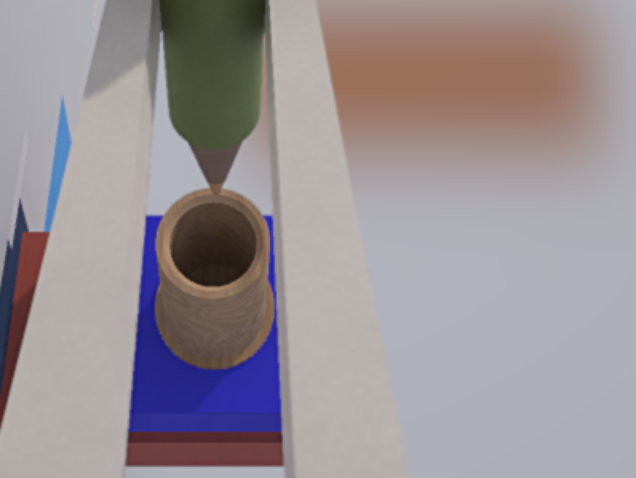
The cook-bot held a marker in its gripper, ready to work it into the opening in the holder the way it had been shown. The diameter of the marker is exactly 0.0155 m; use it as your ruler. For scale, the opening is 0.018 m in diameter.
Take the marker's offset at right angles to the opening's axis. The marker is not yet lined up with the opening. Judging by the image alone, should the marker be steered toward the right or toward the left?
Toward the left

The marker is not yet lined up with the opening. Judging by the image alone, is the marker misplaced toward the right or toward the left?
Toward the right

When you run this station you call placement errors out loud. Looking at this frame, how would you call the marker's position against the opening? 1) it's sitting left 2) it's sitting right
2
